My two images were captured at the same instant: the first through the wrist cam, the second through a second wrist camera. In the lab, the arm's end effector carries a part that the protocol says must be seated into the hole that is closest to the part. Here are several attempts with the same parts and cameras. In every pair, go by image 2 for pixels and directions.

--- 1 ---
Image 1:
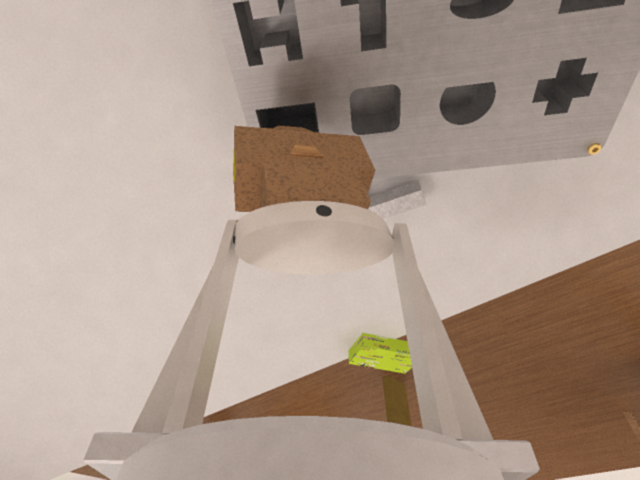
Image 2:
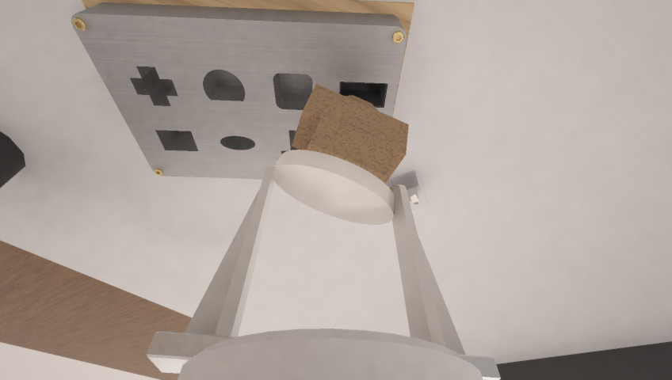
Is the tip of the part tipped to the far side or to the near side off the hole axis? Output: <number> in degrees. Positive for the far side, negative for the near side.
2

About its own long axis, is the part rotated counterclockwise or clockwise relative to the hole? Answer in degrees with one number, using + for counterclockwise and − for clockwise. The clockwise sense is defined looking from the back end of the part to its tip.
-18
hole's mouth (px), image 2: (362, 95)
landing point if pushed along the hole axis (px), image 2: (359, 94)
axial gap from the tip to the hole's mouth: 11.8 mm

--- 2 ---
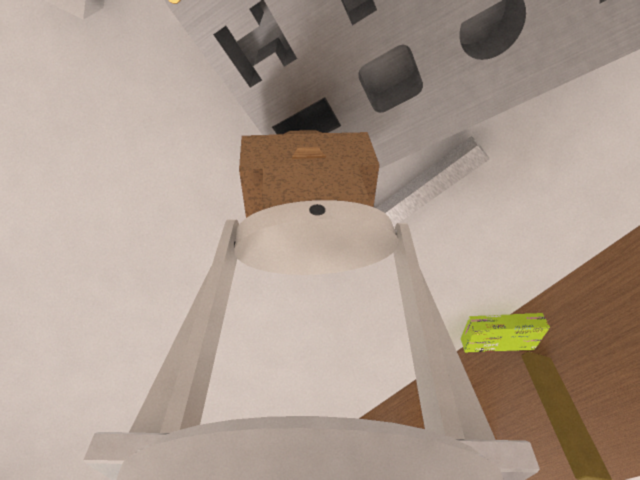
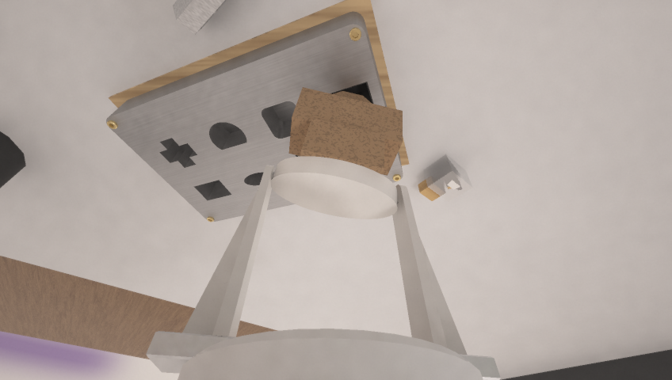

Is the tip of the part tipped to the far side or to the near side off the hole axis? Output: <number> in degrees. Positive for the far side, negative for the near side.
-2

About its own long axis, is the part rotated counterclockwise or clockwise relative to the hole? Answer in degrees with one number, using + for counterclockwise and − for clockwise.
-30
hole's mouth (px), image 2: (347, 101)
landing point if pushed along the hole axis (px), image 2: (351, 95)
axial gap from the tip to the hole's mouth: 2.2 mm

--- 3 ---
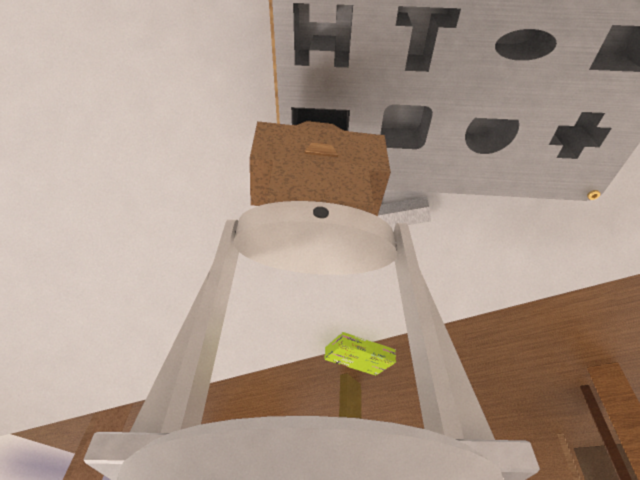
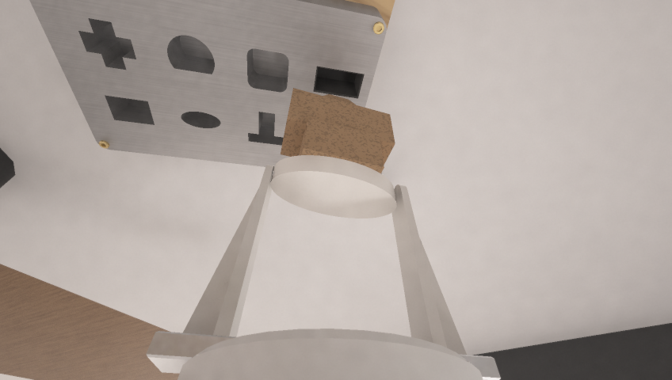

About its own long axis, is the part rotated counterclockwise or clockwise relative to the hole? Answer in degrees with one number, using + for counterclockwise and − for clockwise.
-5
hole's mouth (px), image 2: (338, 83)
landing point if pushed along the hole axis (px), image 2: (336, 90)
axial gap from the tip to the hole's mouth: 15.0 mm
